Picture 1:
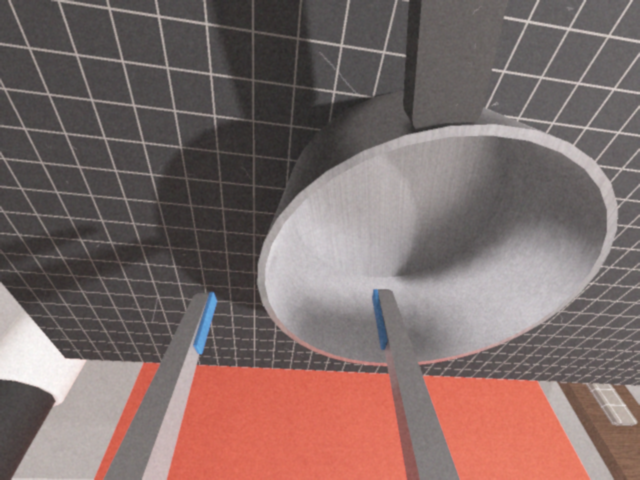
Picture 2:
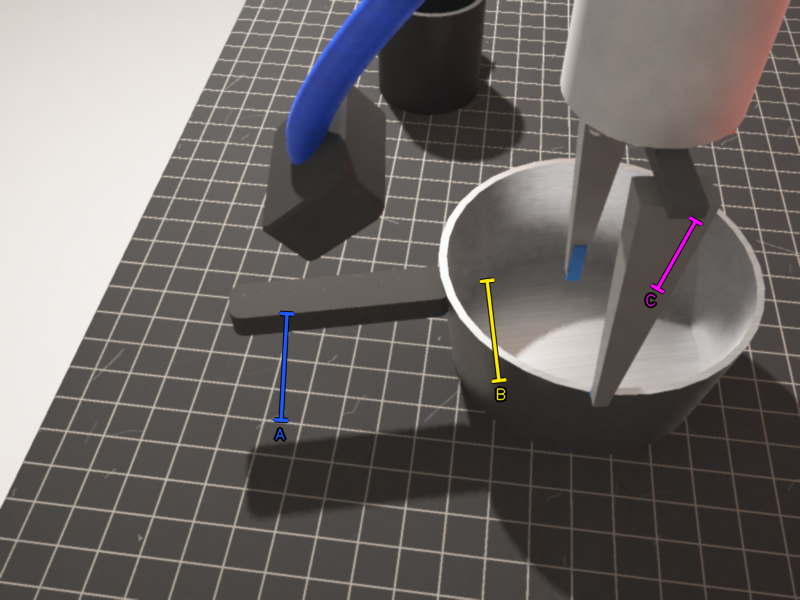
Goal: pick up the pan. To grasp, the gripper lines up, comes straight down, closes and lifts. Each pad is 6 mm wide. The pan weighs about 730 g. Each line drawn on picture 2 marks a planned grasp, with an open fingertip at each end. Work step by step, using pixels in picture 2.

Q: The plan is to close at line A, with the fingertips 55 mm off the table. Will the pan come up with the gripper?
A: Open fingertips: (286, 313) and (281, 420)
Way in: a finger hits the pan at (290, 297).
Answer: No
